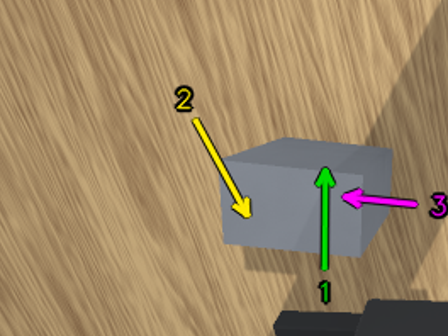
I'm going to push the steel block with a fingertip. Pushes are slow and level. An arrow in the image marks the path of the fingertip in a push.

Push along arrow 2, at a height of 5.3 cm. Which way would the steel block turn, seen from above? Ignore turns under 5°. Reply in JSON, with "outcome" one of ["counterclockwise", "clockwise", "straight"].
{"outcome": "counterclockwise"}
